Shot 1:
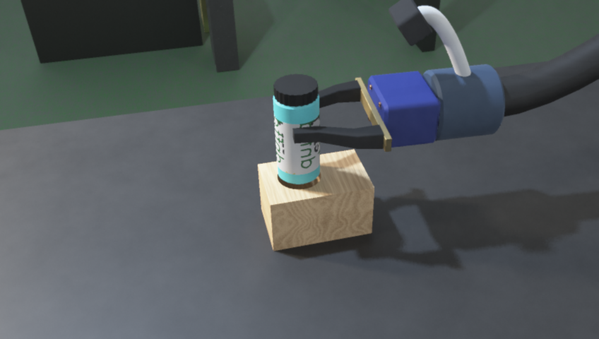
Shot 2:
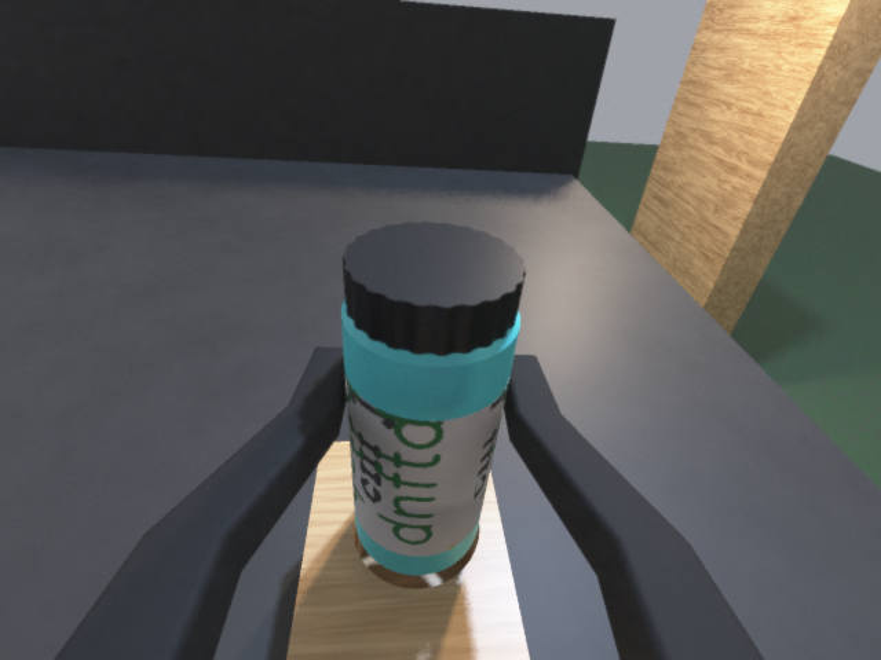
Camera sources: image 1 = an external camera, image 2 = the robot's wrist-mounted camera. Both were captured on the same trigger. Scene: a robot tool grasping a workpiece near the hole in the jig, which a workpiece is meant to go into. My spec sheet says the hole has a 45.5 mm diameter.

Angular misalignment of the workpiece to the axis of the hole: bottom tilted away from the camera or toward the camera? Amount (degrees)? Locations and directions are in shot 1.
0°
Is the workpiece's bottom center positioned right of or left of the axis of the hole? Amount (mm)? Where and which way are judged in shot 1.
0 mm
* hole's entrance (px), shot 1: [299, 175]
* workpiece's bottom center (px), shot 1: [298, 172]
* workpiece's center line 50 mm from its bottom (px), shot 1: [297, 131]
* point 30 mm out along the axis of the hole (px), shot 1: [298, 152]
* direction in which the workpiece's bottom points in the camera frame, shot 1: [0.02, 0.80, 0.60]
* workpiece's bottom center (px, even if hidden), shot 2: [417, 515]
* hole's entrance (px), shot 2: [417, 522]
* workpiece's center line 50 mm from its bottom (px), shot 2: [424, 417]
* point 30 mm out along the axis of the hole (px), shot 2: [420, 470]
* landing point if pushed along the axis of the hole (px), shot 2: [417, 522]
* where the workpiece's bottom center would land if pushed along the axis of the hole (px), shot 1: [299, 175]
